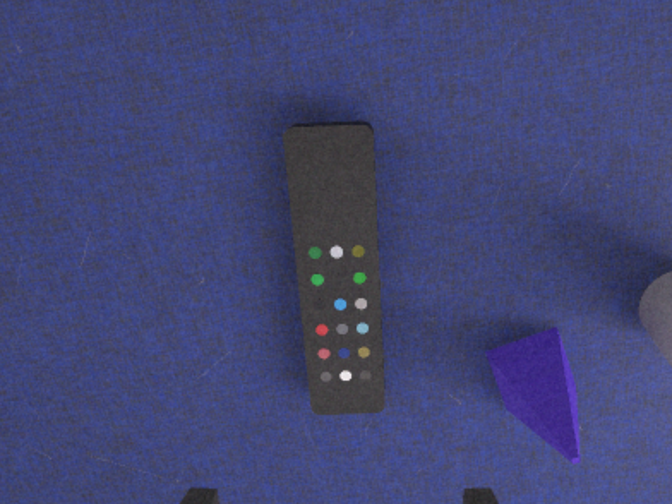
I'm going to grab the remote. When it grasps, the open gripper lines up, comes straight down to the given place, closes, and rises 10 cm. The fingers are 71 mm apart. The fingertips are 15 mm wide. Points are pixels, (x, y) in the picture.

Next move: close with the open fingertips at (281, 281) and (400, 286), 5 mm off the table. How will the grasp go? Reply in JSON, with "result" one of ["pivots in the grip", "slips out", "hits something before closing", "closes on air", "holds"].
{"result": "holds"}
